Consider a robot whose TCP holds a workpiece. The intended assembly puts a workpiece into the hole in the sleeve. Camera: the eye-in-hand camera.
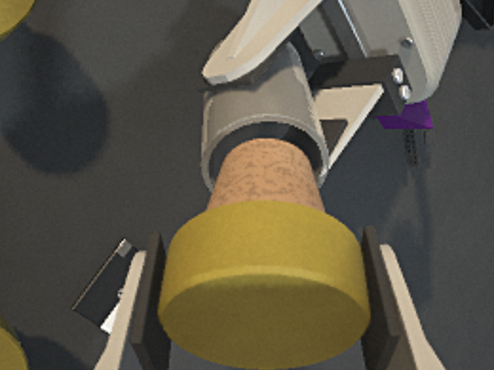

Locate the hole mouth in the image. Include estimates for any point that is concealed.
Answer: (265, 169)

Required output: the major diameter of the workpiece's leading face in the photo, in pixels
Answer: 89 px

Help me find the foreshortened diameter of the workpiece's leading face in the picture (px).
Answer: 65 px

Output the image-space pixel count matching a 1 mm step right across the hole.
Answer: 3.7

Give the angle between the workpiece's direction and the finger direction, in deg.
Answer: 5°

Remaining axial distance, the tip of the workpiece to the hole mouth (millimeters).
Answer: 2 mm

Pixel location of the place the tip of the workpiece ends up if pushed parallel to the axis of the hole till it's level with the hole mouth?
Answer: (265, 168)

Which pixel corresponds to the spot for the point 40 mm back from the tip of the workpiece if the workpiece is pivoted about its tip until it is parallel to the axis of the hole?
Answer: (281, 300)

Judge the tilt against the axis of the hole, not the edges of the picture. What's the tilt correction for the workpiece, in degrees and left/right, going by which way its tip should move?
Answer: 5° left
